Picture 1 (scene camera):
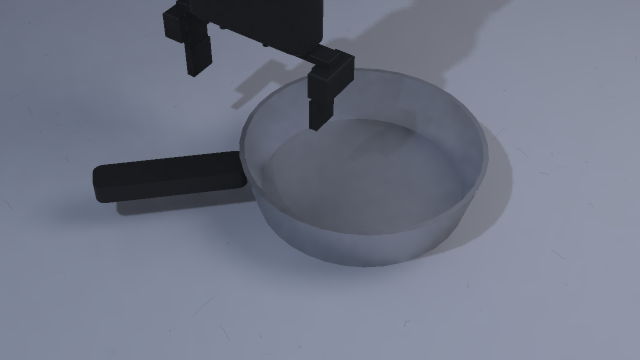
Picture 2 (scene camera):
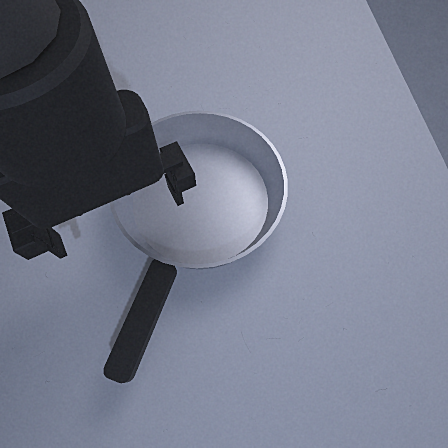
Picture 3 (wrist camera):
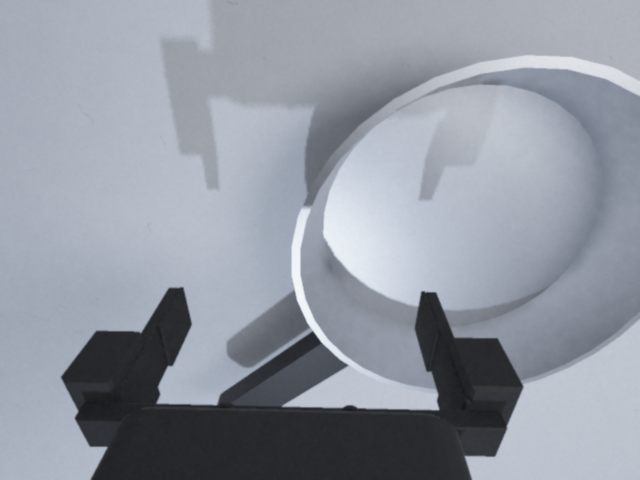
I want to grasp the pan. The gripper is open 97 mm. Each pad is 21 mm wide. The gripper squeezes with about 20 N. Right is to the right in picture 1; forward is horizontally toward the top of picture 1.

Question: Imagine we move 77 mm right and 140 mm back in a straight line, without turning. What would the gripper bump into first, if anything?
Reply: Nothing
